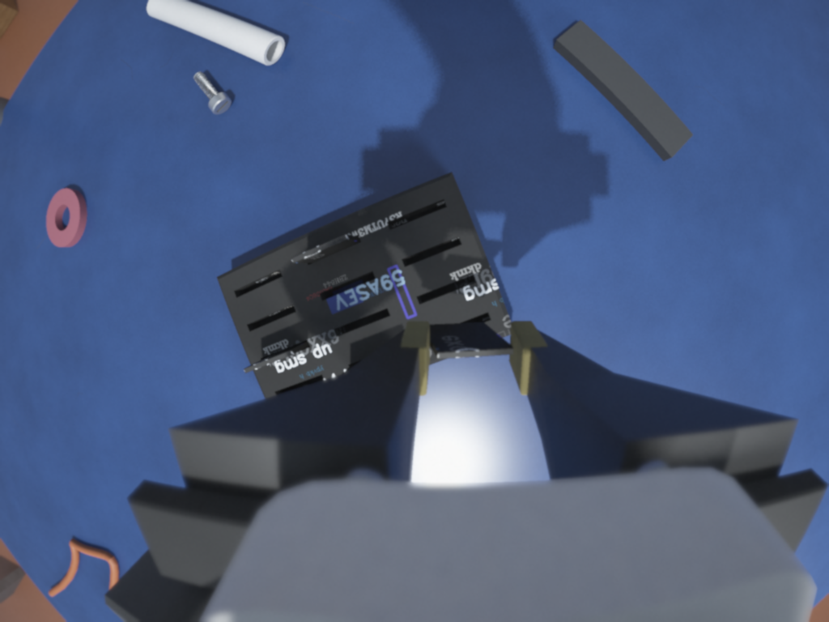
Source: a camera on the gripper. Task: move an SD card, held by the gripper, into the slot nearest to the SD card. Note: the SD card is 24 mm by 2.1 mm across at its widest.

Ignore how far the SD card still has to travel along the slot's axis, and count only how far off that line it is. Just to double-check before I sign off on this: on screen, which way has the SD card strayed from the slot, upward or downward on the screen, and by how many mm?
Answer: Upward, 3 mm
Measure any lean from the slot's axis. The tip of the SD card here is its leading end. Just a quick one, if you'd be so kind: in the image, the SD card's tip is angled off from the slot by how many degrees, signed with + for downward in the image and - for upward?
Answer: -7°
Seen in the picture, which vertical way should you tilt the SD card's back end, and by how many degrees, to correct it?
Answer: Up, 7°
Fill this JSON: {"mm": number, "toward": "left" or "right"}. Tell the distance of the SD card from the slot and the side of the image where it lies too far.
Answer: {"mm": 3, "toward": "left"}
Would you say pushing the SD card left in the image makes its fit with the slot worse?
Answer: Yes
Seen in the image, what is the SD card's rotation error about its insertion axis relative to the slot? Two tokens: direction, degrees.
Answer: clockwise 22
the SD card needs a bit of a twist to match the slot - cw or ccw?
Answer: ccw
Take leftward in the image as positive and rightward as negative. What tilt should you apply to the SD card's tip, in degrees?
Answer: -15°
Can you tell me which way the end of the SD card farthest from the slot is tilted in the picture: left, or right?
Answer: Right
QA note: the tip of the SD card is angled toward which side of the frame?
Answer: Left
